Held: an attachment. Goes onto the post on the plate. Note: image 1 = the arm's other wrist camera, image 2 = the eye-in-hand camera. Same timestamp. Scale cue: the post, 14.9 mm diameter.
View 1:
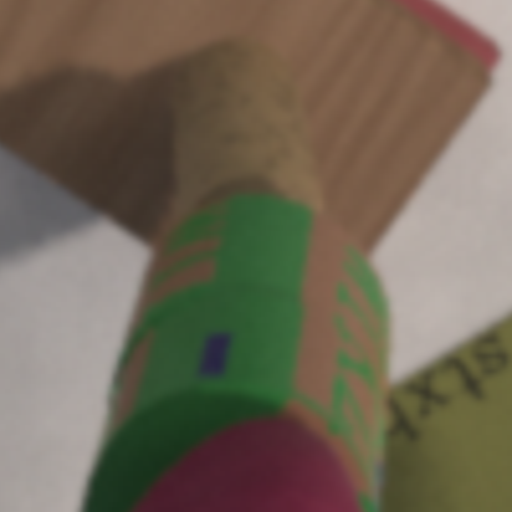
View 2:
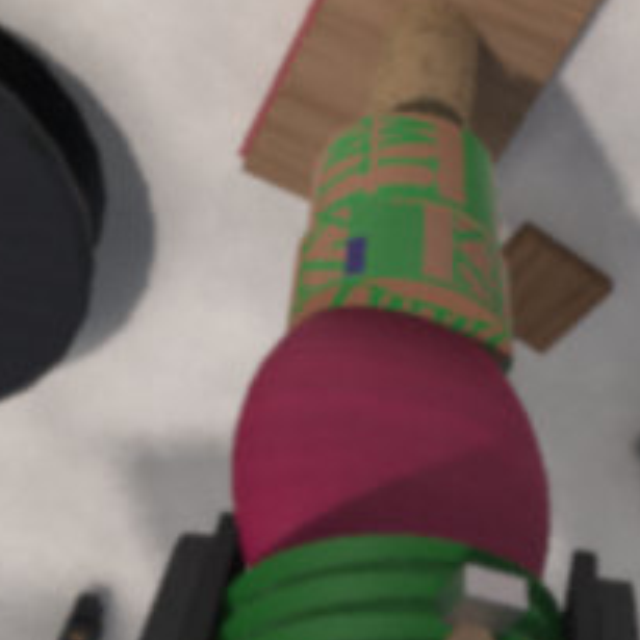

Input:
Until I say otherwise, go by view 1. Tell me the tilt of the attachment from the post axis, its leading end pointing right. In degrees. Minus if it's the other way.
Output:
11
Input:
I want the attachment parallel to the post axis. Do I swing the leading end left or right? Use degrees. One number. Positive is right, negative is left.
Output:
-11
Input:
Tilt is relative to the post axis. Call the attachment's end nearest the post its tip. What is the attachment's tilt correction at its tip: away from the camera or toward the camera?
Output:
The tip needs 2° away from the camera.
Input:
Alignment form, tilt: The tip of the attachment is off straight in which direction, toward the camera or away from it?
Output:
The tip is off straight by 2° toward the camera.
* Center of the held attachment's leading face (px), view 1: (264, 313)
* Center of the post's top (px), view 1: (254, 251)
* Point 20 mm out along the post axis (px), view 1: (269, 377)
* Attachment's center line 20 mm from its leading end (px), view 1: (237, 468)
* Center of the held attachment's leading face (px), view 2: (405, 180)
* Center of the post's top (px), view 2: (413, 140)
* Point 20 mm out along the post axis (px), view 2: (396, 226)
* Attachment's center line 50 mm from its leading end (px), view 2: (393, 558)
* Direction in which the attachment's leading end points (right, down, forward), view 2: [0.00, -0.60, 0.80]
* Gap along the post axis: 1.0 cm
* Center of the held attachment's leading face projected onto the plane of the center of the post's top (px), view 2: (413, 139)
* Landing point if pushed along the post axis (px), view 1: (257, 252)
